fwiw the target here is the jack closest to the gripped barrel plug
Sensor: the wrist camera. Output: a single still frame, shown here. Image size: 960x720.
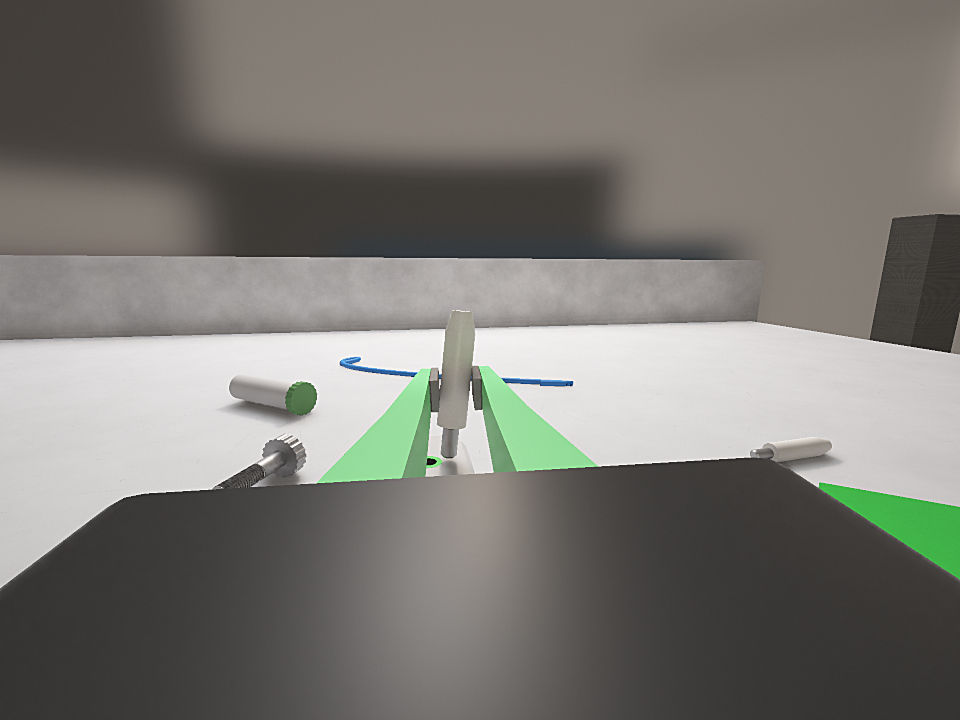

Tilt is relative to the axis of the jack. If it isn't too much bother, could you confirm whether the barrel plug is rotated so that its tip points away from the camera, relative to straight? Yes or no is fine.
No
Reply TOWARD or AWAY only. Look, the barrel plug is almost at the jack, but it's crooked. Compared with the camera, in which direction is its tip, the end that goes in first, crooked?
TOWARD
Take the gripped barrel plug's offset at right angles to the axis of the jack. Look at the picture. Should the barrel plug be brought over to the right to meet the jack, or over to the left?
left
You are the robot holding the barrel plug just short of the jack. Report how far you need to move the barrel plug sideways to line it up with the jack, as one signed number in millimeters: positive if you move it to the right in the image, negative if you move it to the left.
-7 mm
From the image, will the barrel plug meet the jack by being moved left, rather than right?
Yes
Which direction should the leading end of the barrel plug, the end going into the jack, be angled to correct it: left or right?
right
